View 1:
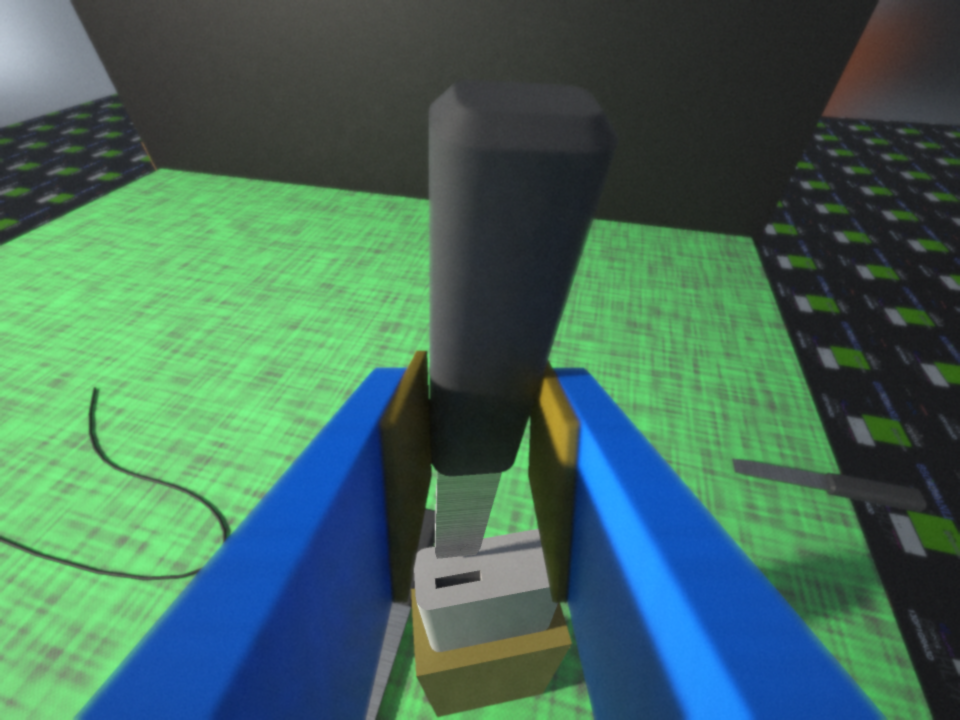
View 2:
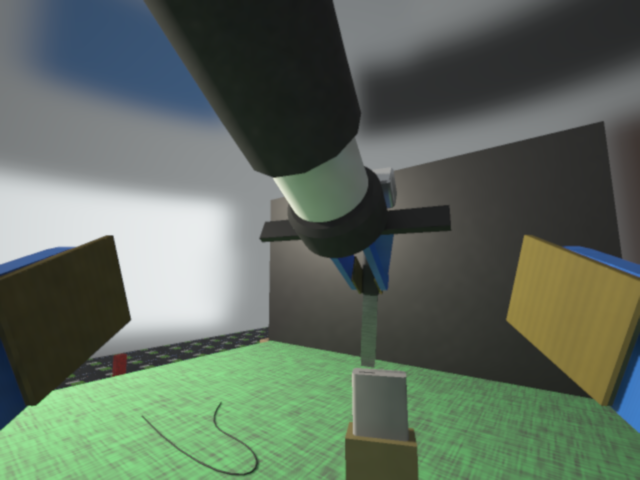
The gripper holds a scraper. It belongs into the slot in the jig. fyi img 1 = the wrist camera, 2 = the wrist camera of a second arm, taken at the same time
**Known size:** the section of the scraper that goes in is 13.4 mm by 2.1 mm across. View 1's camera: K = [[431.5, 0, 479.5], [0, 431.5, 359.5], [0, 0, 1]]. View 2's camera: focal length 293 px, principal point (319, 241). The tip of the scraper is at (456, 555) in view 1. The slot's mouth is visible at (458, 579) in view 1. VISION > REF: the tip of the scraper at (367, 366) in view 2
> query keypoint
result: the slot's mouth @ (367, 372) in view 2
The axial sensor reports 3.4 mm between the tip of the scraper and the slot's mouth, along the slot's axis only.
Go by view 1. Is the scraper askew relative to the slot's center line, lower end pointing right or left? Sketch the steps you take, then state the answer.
Lower end at (456, 555)
50 mm back along its center line: (466, 486)
If it were straight, that would be at (448, 467)
The difference has a component of 16.7 px right
At about 4.49 px/mm, that's 16.7 / 4.49 = 3.7 mm
Its top leans asin(3.7 / 50) = 4° that way, so its lower end points left
Answer: left
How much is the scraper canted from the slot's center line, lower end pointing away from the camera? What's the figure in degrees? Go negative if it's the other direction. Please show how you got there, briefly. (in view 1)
If it were straight, the scraper would be seen about 22° from end-on
It's seen about 16° from end-on
Its top leans 22 - 16 = 6° towards the camera, so its lower end points away from the camera
Answer: 6
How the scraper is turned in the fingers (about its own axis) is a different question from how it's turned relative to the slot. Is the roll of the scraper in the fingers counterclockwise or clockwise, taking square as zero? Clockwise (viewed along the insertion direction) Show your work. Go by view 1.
Across its lower end, its midline runs from (436, 557) to (475, 553)
Square in the fingers, that would run from (436, 554) to (475, 555)
So it's rolled about 7° counterclockwise
Answer: counterclockwise
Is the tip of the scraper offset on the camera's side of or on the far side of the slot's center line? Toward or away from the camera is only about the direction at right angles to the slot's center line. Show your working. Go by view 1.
View 1: lower end at (456, 555), slot at (458, 579)
View 2: lower end at (367, 366), slot at (367, 372)
Let g be the gap along the axis, d the offset away from view 1's camera, and s the offset to the right in view 1
s ≈ 0.1 mm
In view 1 it looks 6.7 mm out along the axis: 0.32 g + 0.95 d = 6.7
In view 2 it looks 5.0 mm out along the axis: 0.96 g + 0.29 d - 0.03 s = 5.0
Solving: g = 3.4 mm, d = 5.9 mm
Answer: far side
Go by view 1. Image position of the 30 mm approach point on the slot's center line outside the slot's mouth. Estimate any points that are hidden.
(454, 537)
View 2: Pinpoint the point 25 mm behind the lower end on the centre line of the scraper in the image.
(368, 339)
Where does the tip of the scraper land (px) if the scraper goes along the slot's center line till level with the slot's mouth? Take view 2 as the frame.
(367, 370)
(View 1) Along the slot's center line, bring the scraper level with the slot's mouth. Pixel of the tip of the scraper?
(456, 559)
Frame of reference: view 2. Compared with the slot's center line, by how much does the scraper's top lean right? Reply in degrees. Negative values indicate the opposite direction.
4
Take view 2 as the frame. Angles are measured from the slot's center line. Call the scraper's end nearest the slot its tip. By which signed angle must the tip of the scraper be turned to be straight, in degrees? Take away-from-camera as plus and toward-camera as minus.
-6°
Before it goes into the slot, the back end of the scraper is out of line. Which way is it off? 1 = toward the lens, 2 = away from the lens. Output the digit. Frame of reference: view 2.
1
